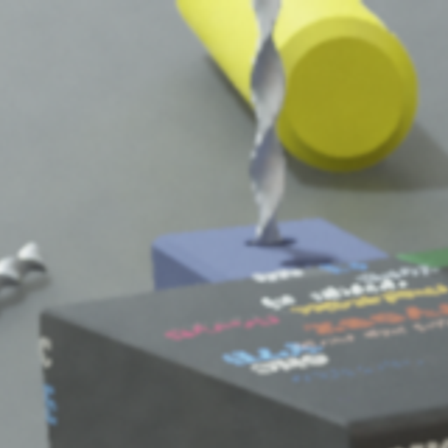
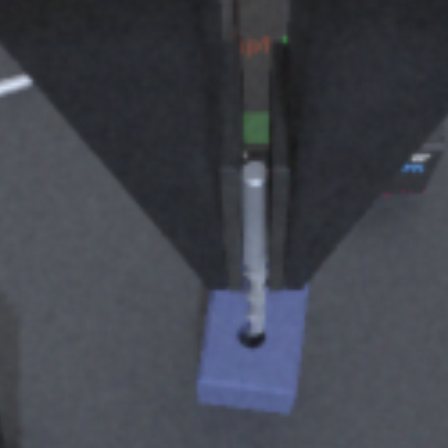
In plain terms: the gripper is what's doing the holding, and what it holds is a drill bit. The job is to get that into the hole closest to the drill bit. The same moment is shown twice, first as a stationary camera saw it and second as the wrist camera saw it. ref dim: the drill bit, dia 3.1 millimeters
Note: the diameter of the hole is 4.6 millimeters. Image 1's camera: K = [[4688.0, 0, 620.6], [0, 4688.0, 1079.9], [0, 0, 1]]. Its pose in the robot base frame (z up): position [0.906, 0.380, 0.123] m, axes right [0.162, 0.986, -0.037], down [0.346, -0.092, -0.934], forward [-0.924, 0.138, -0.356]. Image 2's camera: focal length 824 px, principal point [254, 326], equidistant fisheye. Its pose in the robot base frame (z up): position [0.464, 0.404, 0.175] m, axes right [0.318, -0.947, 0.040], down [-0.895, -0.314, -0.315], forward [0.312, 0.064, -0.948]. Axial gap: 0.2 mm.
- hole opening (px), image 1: [271, 241]
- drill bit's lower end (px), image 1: [268, 241]
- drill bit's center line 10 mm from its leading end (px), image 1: [267, 124]
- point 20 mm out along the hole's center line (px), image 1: [256, 5]
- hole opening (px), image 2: [251, 334]
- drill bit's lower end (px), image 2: [255, 331]
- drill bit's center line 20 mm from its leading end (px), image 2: [255, 280]
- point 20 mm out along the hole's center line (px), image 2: [257, 291]
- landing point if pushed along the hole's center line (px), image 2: [255, 331]
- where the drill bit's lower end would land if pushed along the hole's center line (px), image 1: [268, 243]
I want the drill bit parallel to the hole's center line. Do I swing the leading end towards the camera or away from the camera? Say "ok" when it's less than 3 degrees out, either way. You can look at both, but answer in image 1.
ok
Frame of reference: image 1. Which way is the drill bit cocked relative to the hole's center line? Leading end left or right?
left
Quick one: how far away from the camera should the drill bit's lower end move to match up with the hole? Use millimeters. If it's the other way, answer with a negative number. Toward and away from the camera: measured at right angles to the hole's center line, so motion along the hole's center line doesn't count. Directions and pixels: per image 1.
1
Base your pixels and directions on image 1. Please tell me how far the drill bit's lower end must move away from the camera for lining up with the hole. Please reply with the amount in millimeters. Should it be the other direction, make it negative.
1
